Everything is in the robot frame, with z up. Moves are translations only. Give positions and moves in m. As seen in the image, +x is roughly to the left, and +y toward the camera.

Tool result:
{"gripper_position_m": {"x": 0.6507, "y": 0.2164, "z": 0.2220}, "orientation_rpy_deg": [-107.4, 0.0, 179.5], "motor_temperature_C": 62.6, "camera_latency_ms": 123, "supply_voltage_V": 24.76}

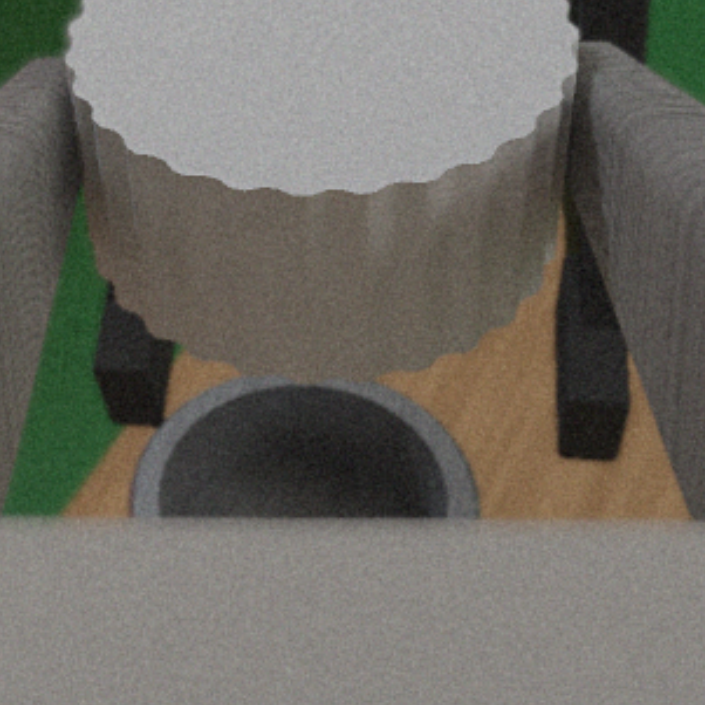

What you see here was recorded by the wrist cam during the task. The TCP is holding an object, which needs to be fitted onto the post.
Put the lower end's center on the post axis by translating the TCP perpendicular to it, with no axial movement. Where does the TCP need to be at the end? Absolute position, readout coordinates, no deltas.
{"x": 0.6533, "y": 0.2191, "z": 0.2220}
